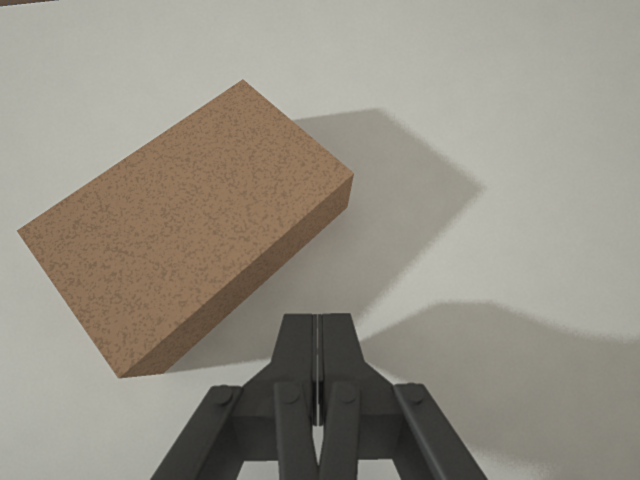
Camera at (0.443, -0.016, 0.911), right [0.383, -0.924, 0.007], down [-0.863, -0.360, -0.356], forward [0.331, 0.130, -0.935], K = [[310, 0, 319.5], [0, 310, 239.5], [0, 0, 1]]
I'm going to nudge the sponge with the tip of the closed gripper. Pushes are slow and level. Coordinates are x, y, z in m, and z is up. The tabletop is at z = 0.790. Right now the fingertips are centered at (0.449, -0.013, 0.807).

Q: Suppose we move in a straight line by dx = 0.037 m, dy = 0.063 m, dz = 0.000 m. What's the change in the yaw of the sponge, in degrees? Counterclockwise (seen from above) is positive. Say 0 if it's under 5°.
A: 17

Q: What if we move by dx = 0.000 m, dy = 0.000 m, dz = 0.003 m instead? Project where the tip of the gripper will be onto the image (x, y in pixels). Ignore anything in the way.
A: (317, 336)

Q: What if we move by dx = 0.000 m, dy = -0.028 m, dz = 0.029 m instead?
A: (433, 378)
